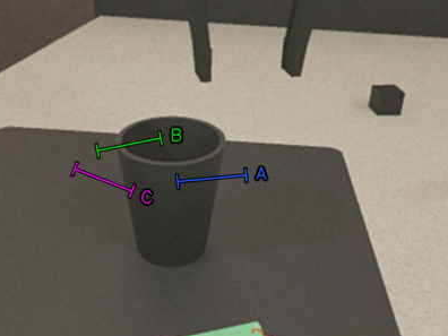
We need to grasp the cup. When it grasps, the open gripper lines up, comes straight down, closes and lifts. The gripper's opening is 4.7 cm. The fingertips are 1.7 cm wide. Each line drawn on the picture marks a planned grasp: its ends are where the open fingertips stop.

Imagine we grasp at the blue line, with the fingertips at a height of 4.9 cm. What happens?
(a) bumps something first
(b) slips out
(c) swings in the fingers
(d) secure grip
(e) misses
d
